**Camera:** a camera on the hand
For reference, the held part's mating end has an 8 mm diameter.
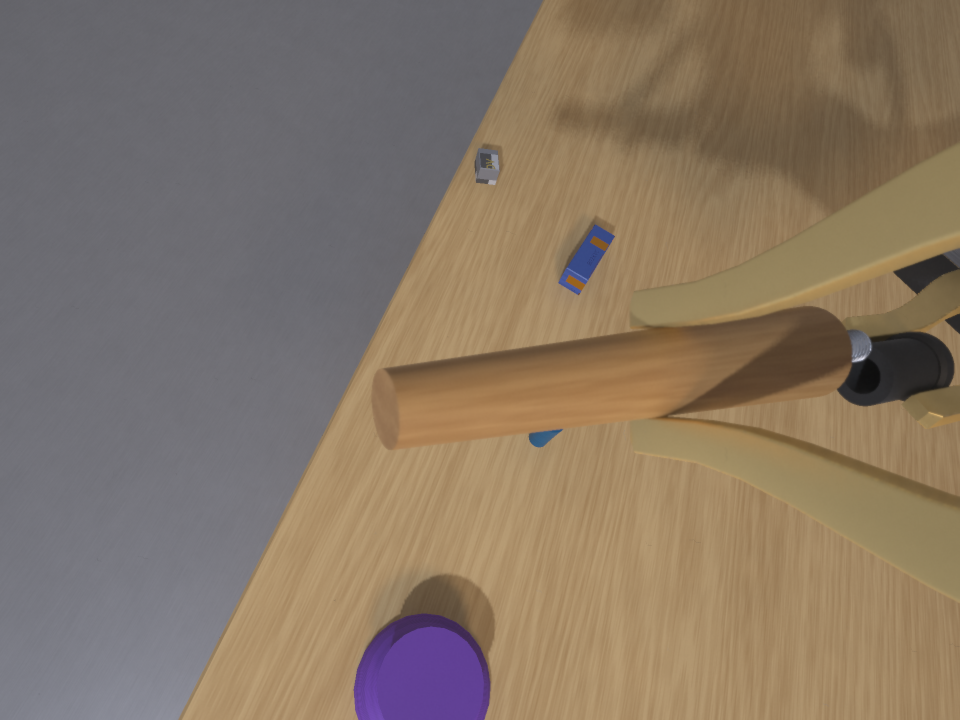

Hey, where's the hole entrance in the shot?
(861, 375)
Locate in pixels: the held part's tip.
(855, 345)
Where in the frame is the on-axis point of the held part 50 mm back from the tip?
(706, 365)
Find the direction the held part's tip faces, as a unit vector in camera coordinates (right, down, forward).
[0.88, -0.09, 0.46]
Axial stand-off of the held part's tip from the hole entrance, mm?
1.4 mm
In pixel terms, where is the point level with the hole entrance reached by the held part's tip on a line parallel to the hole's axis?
(859, 344)
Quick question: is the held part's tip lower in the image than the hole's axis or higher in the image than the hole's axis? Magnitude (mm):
Higher, 7.4 mm
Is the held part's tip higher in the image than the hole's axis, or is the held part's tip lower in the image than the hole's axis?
Higher
